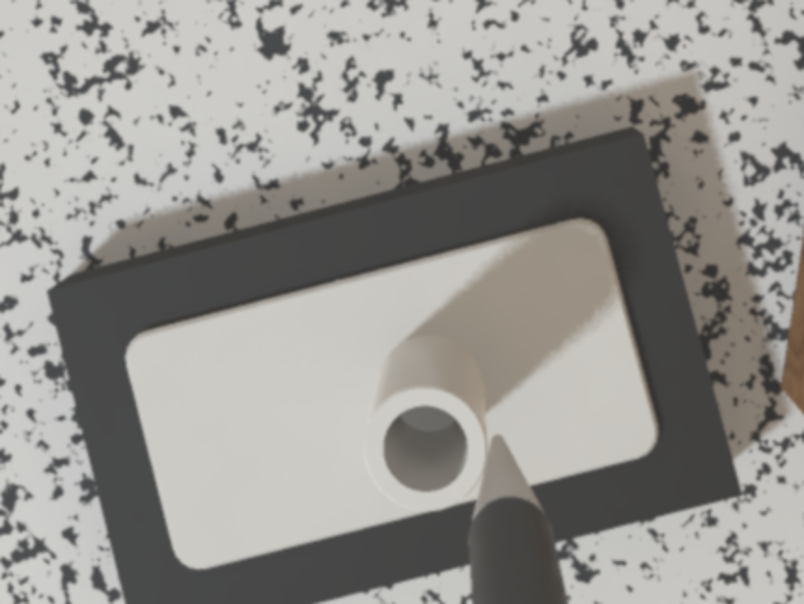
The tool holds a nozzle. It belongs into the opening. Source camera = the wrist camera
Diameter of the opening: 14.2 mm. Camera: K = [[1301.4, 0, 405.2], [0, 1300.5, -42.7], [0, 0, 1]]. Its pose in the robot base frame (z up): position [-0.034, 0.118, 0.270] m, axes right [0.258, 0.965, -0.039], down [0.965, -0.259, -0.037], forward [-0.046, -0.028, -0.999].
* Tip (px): (497, 441)
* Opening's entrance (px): (425, 448)
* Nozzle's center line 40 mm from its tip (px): (515, 573)
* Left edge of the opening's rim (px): (382, 448)
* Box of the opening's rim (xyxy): [383, 406, 467, 491]
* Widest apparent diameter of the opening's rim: 87 px
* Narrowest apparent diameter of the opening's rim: 84 px
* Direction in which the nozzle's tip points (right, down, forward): [0.03, 0.04, 1.00]
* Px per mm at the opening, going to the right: 6.0
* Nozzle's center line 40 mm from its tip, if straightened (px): (510, 572)
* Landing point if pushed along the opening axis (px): (489, 353)

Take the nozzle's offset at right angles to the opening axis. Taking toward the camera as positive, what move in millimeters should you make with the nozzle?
-16 mm

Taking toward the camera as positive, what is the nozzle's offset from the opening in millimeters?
16 mm

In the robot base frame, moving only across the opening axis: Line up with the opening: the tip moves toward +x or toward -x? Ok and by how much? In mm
+x, 12 mm

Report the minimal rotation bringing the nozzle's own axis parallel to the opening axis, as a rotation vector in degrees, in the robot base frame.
[1, 0, 0]

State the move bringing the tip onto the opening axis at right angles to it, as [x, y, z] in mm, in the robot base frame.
[12.5, -14.3, 0.0]

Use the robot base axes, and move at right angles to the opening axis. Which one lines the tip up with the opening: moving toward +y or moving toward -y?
-y

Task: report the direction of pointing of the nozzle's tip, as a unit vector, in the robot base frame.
[0.00, -0.01, -1.00]

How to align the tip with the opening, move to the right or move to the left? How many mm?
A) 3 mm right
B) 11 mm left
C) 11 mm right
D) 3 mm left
B

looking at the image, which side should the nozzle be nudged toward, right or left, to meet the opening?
left

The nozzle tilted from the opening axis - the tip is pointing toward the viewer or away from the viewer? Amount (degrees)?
0.0°
